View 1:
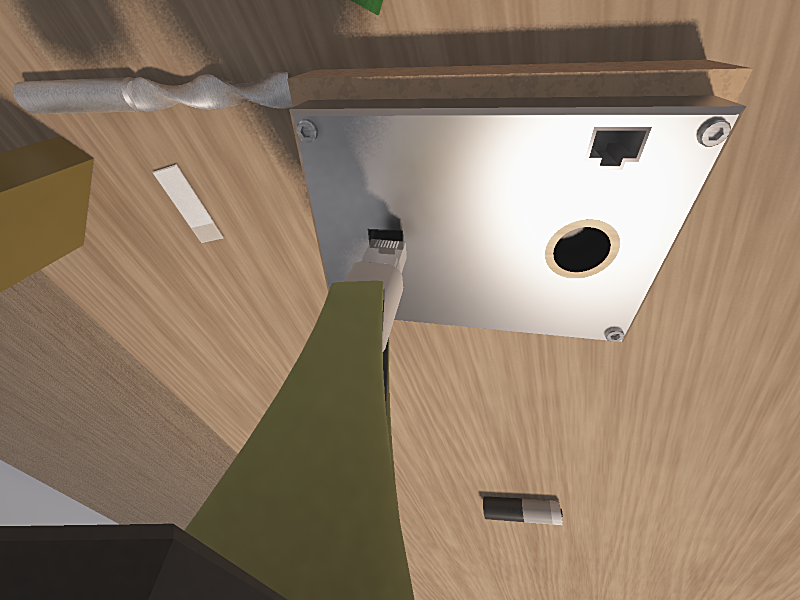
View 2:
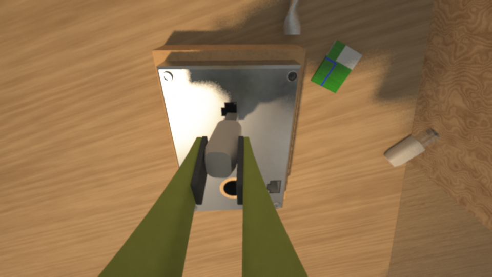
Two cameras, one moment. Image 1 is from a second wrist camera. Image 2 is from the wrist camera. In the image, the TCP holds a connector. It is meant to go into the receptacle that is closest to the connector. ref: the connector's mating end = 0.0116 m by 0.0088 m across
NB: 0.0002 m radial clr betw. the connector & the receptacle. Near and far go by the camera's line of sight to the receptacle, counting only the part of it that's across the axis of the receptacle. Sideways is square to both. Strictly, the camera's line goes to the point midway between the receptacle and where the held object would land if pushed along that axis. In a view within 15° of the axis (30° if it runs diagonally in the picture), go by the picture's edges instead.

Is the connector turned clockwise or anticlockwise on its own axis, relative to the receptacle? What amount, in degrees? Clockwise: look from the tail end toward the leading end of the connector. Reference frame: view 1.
0°
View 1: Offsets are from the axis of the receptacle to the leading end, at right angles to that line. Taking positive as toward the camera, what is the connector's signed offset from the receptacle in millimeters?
+3 mm
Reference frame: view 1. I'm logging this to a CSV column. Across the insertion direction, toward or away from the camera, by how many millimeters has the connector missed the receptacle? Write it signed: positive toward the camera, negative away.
3
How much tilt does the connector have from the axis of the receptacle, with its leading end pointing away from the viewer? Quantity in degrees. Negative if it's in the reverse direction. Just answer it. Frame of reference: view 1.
-8
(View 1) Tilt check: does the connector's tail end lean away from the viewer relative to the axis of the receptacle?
Yes
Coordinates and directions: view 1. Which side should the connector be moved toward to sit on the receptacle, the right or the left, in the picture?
left
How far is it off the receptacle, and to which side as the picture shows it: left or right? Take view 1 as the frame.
2 mm to the right
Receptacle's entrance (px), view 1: [385, 239]
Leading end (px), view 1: [389, 247]
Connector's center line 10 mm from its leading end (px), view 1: [381, 267]
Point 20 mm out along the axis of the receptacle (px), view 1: [372, 270]
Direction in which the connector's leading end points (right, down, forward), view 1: [0.22, -0.72, 0.66]
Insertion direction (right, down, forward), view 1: [0.18, -0.62, 0.76]
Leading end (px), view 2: [233, 122]
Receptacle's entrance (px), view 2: [230, 111]
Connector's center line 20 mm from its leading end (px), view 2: [227, 138]
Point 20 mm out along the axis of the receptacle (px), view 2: [230, 126]
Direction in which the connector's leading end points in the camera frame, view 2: [0.09, -0.48, 0.87]
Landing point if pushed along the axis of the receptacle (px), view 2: [233, 116]
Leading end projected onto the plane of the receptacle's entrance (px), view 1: [394, 236]
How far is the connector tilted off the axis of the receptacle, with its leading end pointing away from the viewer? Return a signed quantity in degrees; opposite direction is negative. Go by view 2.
+2
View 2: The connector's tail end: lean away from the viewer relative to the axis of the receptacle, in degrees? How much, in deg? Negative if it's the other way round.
-2
